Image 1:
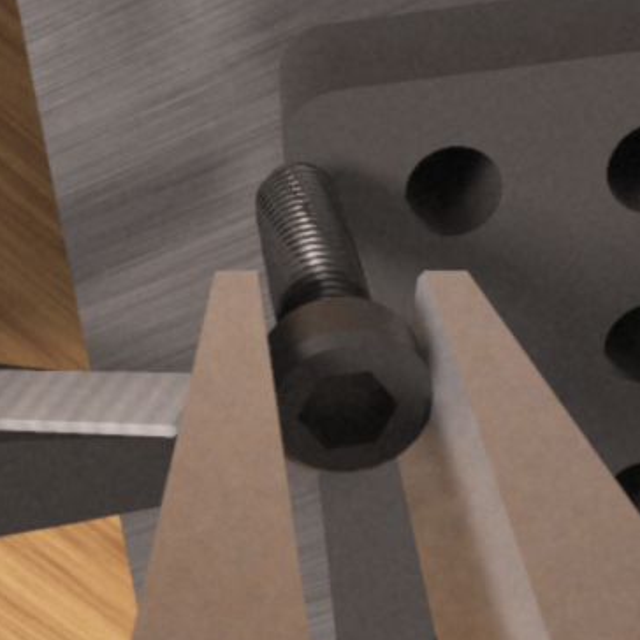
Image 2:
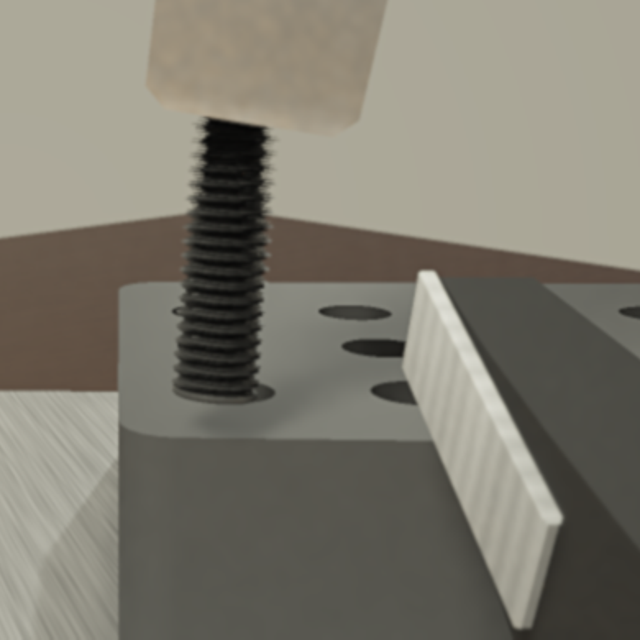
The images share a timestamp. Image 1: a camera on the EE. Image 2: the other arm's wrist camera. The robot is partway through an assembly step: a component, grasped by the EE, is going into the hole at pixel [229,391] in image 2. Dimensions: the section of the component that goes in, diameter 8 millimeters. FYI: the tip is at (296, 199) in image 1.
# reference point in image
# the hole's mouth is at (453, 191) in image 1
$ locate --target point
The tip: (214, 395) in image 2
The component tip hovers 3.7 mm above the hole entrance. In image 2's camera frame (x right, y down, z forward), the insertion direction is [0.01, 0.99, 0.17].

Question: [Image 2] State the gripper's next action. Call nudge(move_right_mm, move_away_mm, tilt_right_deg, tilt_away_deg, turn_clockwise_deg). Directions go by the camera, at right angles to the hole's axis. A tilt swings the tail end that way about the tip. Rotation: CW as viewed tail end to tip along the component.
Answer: nudge(1.5, 14.9, -4, -4, 0)
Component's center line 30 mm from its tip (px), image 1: (338, 372)
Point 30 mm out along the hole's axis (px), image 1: (506, 337)
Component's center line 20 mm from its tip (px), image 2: (231, 174)
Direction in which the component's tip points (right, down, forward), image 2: [-0.06, 0.99, 0.11]
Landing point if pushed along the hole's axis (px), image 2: (213, 435)
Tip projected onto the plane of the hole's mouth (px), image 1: (294, 185)
